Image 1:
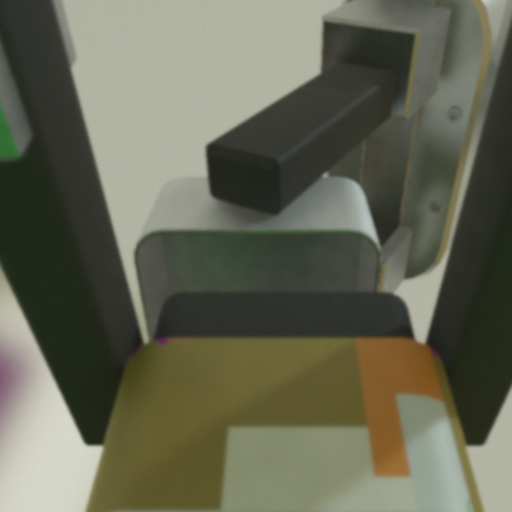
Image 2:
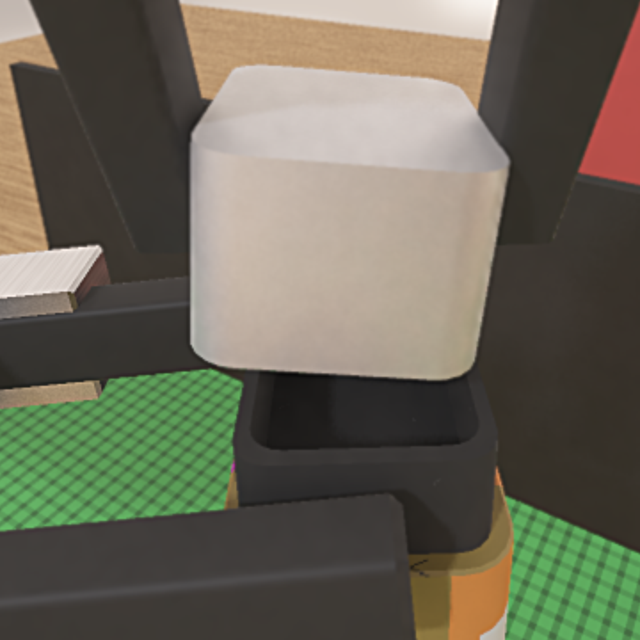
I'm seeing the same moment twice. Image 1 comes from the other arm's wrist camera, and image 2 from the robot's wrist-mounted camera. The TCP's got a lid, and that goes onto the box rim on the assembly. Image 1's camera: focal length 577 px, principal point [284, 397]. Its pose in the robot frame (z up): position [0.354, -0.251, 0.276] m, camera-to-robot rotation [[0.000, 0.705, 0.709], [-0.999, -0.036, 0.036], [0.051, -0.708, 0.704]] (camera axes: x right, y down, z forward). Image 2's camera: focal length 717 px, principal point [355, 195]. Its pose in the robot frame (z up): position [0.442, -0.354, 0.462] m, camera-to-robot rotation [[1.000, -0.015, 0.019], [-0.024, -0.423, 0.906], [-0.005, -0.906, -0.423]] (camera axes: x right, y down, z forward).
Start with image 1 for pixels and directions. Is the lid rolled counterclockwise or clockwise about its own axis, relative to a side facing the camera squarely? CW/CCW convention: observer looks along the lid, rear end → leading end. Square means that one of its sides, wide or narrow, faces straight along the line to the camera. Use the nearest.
clockwise
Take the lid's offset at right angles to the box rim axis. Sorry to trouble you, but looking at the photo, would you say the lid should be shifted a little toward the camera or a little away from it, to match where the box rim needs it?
away
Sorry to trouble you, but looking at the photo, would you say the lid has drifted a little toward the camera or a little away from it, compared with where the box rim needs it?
toward
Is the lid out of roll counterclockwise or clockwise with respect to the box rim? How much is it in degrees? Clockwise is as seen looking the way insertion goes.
0°
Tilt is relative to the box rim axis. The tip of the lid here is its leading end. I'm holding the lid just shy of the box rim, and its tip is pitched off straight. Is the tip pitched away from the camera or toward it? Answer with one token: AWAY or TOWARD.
TOWARD
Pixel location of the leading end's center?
[259, 316]
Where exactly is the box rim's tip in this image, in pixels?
[284, 365]
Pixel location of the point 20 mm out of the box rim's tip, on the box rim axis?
[284, 313]
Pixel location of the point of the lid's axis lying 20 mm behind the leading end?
[261, 278]
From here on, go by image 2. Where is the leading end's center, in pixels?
[334, 282]
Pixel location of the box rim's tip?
[361, 357]
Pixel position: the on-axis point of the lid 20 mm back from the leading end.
[343, 183]
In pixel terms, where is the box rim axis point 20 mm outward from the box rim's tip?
[359, 262]
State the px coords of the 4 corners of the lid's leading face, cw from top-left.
[233, 213], [435, 227], [482, 384], [181, 366]
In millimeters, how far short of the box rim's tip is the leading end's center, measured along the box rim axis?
12.6 mm
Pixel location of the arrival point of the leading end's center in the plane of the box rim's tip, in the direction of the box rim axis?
[336, 339]
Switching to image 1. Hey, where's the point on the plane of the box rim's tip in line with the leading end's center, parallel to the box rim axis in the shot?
[257, 350]
